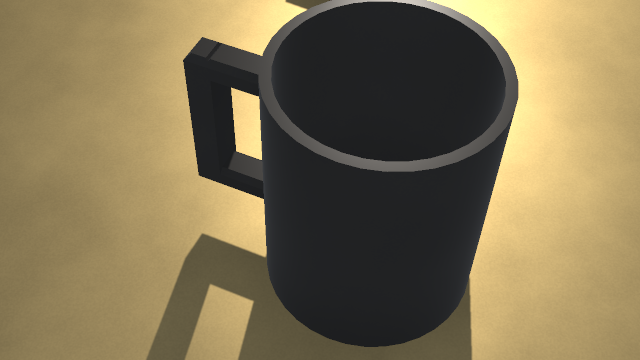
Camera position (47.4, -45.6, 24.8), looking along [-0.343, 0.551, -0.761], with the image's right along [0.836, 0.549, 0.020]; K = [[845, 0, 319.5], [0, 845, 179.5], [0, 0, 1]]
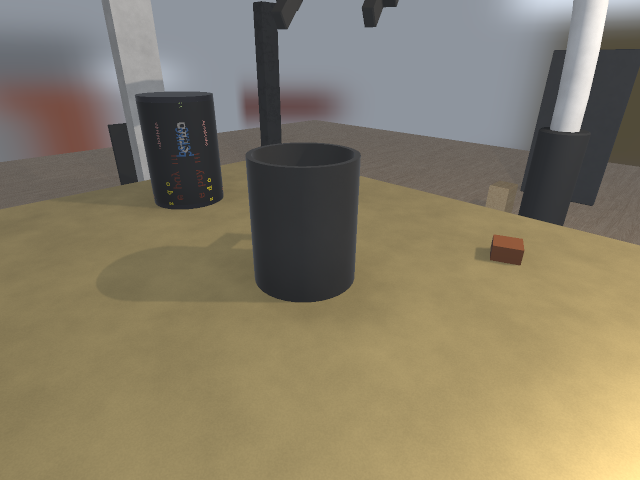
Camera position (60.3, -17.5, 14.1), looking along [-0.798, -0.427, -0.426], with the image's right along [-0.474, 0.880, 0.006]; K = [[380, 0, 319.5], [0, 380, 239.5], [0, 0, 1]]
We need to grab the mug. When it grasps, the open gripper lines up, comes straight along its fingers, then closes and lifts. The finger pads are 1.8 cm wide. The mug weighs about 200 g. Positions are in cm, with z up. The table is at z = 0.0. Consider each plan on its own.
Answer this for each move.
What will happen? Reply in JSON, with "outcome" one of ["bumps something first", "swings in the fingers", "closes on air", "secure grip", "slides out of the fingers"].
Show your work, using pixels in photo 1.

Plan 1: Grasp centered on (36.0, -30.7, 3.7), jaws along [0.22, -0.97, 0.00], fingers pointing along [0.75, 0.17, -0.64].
Open fingertips: (217, 249) and (308, 86)
Their height above the table: 3.7 cm
Way in: clear.
The fingers overlap it by 4.1 cm from their tips.
Width at the pads: 1.9 cm
Once gripped, the pads press on it head-on.
Weight: about 200 g
Center of mass: (357, 182)
The pads can hold that.
Answer: {"outcome": "secure grip"}

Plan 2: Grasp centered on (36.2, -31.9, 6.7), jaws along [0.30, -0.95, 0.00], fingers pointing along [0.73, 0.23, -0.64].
Open fingertips: (197, 220) and (285, 39)
Their height above the table: 6.7 cm
Way in: clear.
The fingers overlap it by 2.3 cm from their tips.
Width at the pads: 1.3 cm
Once gripped, the pads press on it head-on.
Weight: about 200 g
Center of mass: (357, 182)
The pads can hold that.
Answer: {"outcome": "secure grip"}

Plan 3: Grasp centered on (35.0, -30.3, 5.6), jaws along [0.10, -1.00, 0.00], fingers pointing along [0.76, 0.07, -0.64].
Open fingertips: (179, 182) and (305, 32)
Their height above the table: 5.6 cm
Way in: clear.
The fingers overlap it by 2.4 cm from their tips.
Width at the pads: 1.2 cm
Once gripped, the pads press on it head-on.
Weight: about 200 g
Center of mass: (357, 182)
The pads can hold that.
Answer: {"outcome": "secure grip"}

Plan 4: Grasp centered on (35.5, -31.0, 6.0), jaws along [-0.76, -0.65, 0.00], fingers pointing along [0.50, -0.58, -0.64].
Open fingertips: (118, 121) and (368, 101)
Their height above the table: 6.0 cm
Way in: a finger hits the mug at (369, 1).
Answer: {"outcome": "bumps something first"}

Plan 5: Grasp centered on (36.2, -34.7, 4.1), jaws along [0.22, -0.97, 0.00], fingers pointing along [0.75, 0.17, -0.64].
Open fingertips: (129, 343) and (244, 148)
Their height above the table: 4.1 cm
Way in: a finger hits the mug at (189, 75).
Answer: {"outcome": "bumps something first"}

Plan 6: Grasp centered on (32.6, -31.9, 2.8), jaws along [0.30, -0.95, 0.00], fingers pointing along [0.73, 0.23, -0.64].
Open fingertips: (117, 245) and (206, 84)
Their height above the table: 2.8 cm
Way in: clear.
Between the pads: nothing. They close 0.7 cm short of it.
Answer: {"outcome": "closes on air"}
